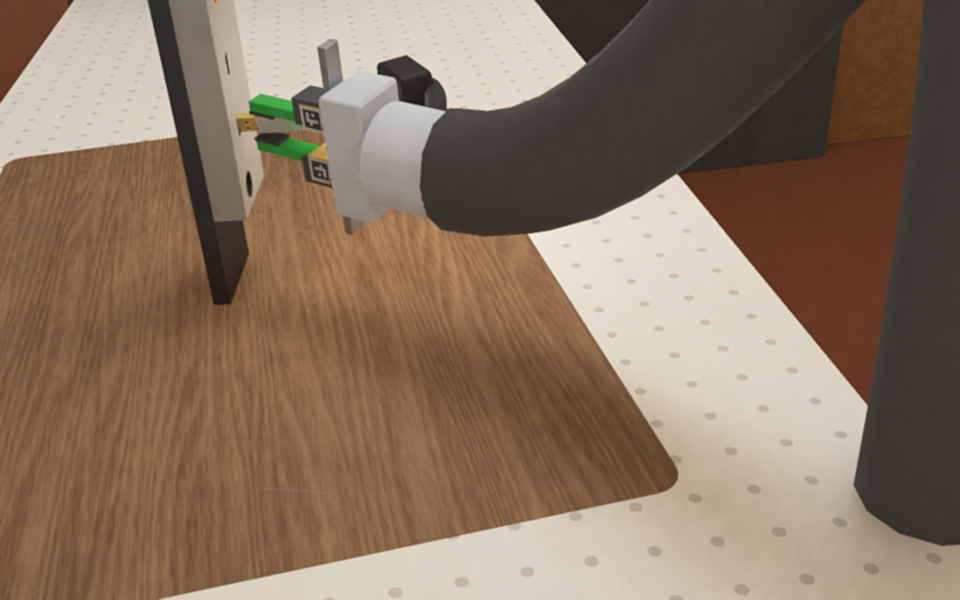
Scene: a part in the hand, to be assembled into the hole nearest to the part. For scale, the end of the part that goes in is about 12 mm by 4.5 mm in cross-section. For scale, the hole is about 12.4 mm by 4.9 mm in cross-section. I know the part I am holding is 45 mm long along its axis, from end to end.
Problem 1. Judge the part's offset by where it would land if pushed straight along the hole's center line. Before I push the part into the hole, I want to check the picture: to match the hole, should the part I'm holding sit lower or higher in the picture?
lower
